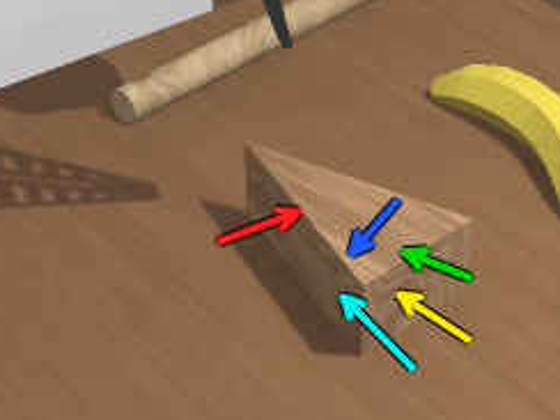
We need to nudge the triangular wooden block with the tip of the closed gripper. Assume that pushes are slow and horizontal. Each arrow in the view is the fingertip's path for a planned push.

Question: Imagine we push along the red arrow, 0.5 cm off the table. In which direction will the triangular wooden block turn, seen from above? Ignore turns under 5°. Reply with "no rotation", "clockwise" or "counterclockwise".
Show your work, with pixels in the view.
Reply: The push goes from (219, 241) to (297, 212).
In the view, it goes mostly right.
The center of mass is at (356, 248). Projected to the push's height, it's at (355, 275).
The push's line passes above the center of mass.
Pushing right, above the center of mass, turns it clockwise.
Answer: clockwise
